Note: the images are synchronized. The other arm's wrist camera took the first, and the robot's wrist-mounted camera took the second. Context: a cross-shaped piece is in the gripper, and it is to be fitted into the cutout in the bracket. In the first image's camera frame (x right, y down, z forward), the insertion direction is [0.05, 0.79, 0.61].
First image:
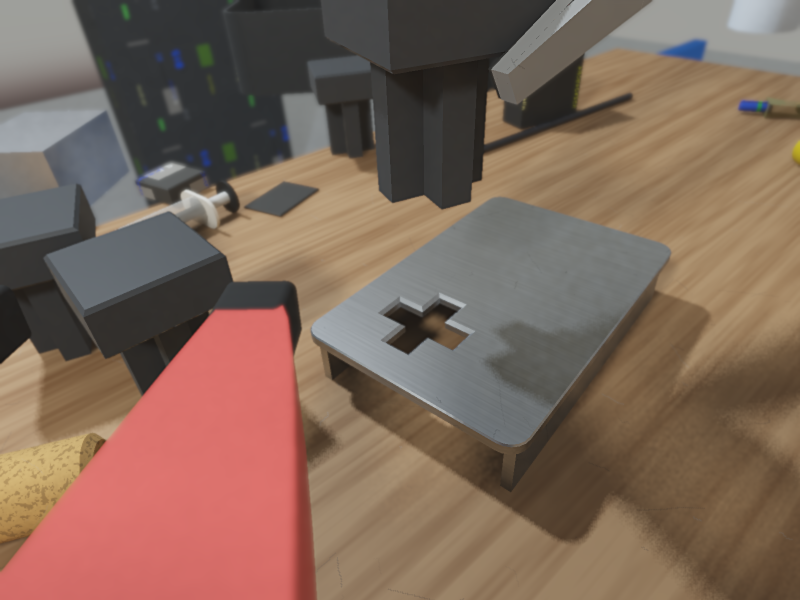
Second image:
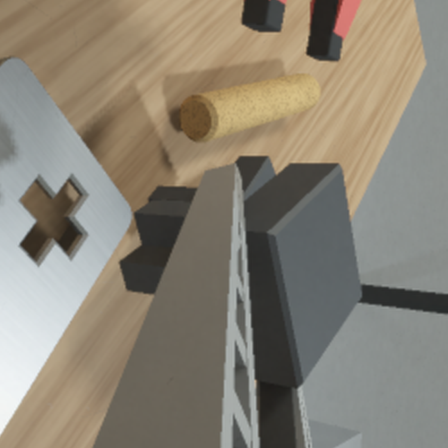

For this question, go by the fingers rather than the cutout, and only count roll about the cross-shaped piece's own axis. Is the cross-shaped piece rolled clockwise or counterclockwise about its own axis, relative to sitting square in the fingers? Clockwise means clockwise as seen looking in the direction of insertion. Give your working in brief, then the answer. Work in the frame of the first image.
Across its leading end, its midline runs from [385, 197] to [473, 174]
Square in the fingers, that would run from [390, 200] to [468, 171]
So it's rolled about 11° clockwise
=> Clockwise
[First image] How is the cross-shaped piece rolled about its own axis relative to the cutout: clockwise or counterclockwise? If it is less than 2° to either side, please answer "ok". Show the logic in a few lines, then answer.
Across its leading end, its midline runs from [385, 197] to [473, 174]
Matched to the cutout, that would run from [398, 204] to [459, 168]
So it's rolled about 24° clockwise
=> Clockwise
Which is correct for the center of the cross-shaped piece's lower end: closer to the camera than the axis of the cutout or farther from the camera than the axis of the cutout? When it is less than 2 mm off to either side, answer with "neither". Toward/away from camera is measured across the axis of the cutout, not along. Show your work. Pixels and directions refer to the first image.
The first image: leading end at [430, 185], cutout at [425, 321]
The second image: leading end at [154, 251], cutout at [55, 218]
Let g be the gap along the axis, d the offset away from the first image's camera, and s the offset to the right in the first image
s ≈ 2.2 mm
In the first image it looks 33.4 mm out along the axis: 0.77 g + 0.64 d - 0.01 s = 33.4
In the second image it looks 6.0 mm across the axis (down is positive): 1.0 d + 0.03 s = 6.0
Solving: g = 38.5 mm, d = 5.9 mm
=> Farther
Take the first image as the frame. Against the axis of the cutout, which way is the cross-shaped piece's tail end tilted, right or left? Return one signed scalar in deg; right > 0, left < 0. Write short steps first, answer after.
Leading end at [430, 185]
30 mm back along its center line: [430, 54]
If it were straight, that would be at [429, 54]
The difference has a component of 1.4 px right
At about 4.74 px/mm, that's 1.4 / 4.74 = 0.3 mm
Its tail end leans asin(0.3 / 30) = 1° that way, so its leading end points left
=> 1
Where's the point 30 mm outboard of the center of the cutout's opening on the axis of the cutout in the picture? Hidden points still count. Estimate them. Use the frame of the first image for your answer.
[422, 228]
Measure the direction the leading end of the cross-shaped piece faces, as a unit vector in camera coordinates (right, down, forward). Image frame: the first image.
[0.04, 0.79, 0.61]
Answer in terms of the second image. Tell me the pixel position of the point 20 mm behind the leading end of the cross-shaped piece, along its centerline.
[221, 258]
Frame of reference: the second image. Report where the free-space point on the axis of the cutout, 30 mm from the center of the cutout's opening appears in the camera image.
[136, 225]
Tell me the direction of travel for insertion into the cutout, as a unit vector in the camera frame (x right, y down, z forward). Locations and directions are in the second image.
[-0.85, 0.00, 0.52]
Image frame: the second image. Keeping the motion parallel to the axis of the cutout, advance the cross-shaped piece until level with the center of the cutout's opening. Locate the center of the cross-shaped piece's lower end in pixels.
[47, 239]
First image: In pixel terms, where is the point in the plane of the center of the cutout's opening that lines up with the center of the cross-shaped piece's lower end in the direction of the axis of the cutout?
[432, 308]
